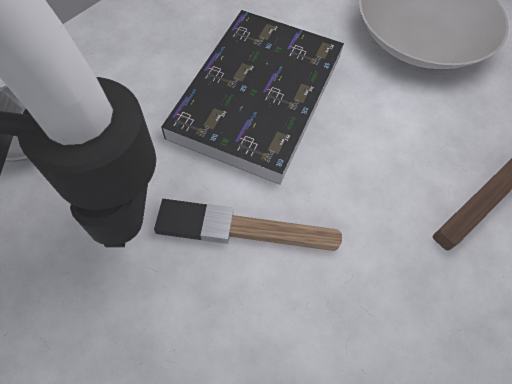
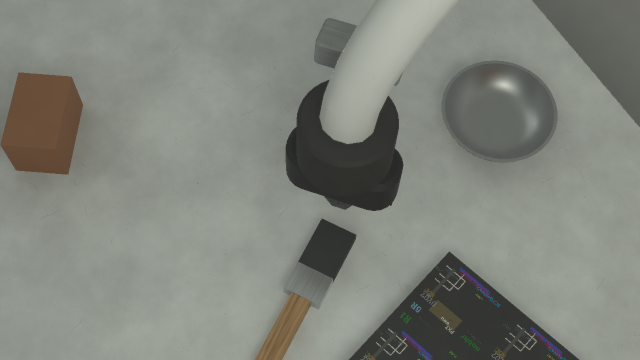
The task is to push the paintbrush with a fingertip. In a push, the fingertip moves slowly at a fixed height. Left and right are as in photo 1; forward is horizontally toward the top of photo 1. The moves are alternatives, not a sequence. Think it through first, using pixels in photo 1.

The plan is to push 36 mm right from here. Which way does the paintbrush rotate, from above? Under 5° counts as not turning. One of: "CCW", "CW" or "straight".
Center of mass: (236, 226)
Path: (137, 221) to (174, 221)
Looking along the push, its line passes 4 mm left of the center of mass.
That leaves almost no lever to turn it.
Answer: straight

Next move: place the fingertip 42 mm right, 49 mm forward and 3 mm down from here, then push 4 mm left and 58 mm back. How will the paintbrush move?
Center of mass: (236, 226)
Path: (185, 179) to (176, 231)
Looking along the push, its line passes 58 mm right of the center of mass.
Pushing on the right turns it counterclockwise.
Answer: It slides, and turns counterclockwise by about 20° (seen from above).
